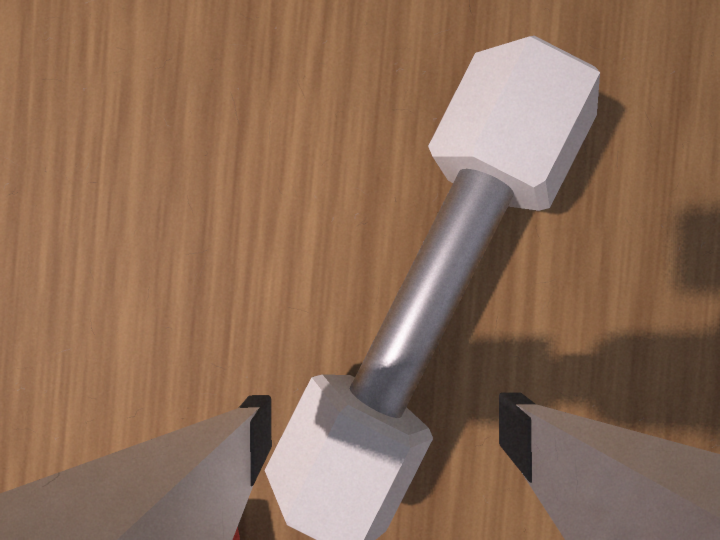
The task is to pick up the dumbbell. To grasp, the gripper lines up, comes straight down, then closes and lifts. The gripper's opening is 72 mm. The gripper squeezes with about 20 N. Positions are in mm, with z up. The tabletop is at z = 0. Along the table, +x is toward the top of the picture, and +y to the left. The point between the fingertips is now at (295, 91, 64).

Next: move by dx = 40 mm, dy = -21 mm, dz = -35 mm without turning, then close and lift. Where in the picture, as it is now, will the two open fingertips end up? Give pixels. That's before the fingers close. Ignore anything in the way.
(343, 289) and (523, 287)

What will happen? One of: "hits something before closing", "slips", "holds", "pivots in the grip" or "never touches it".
slips

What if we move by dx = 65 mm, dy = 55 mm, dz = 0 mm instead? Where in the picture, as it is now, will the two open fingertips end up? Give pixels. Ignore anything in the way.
(98, 215) and (326, 213)

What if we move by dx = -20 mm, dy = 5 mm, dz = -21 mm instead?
(270, 456) and (466, 454)

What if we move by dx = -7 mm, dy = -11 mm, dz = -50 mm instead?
(319, 395) and (484, 393)
